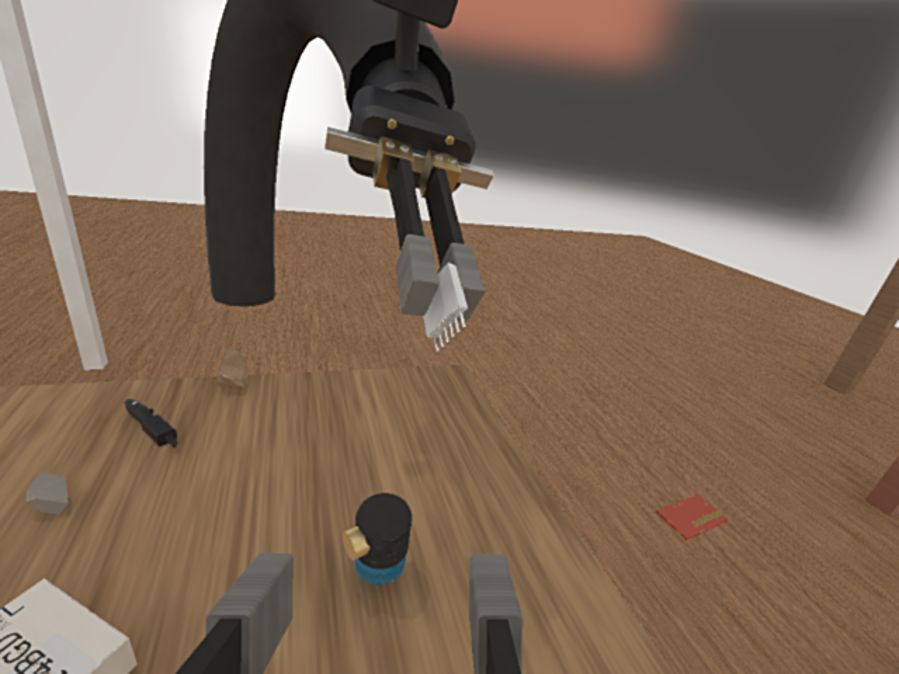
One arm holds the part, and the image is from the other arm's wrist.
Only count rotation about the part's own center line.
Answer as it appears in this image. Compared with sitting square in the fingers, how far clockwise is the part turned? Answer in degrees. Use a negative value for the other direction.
+17

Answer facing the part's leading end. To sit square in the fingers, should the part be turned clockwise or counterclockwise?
counterclockwise

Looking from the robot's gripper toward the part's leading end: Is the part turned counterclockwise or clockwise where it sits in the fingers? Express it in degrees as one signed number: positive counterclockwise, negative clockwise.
+17

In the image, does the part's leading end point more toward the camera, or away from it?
toward
